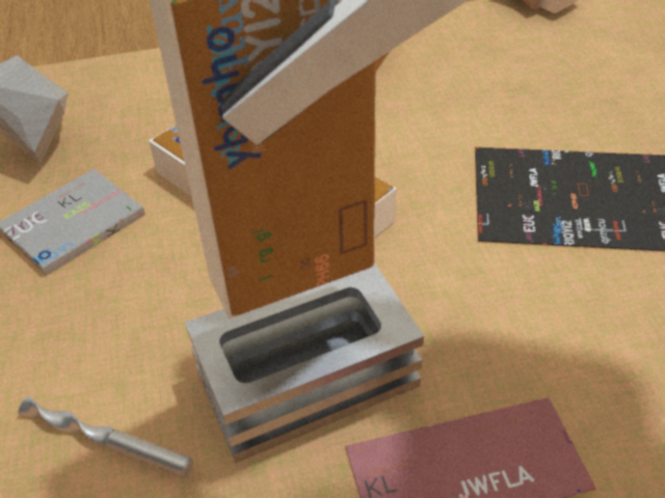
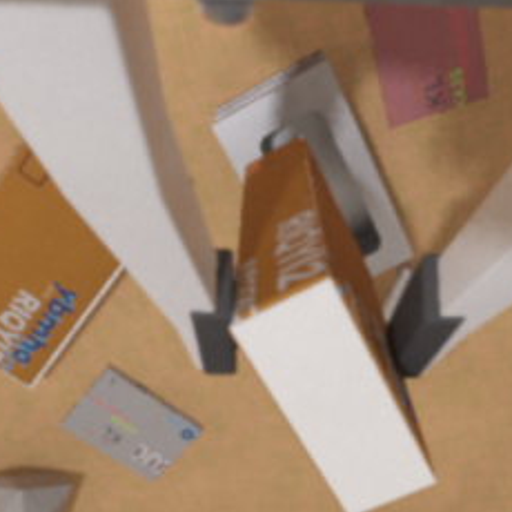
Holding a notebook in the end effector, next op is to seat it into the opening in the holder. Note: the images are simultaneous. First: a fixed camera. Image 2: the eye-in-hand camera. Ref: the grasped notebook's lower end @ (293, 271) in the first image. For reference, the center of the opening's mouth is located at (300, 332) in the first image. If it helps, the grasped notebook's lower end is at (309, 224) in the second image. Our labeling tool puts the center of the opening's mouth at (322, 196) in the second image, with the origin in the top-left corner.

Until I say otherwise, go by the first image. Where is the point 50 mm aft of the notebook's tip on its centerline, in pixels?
(282, 165)
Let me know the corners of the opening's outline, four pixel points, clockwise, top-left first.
(215, 335), (356, 283), (386, 330), (238, 387)
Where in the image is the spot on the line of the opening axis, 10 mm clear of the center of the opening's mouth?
(299, 316)
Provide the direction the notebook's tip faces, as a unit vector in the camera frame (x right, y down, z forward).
[0.02, 0.70, 0.71]
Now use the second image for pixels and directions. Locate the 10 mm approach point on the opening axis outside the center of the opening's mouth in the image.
(324, 204)
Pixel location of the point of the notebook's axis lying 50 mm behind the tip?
(318, 280)
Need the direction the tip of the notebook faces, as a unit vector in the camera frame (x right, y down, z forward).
[-0.03, -0.56, 0.83]
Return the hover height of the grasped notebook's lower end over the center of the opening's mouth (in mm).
27.5 mm
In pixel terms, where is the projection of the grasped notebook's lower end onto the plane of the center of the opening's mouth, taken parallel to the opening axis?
(305, 201)
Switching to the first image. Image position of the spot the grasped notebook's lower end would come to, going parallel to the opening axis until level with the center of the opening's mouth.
(298, 319)
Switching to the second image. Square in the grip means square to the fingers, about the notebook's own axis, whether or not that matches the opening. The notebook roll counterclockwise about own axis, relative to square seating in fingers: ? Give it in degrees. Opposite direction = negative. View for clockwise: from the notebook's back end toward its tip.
+29.6
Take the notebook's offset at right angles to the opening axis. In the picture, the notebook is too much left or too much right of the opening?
Too much left
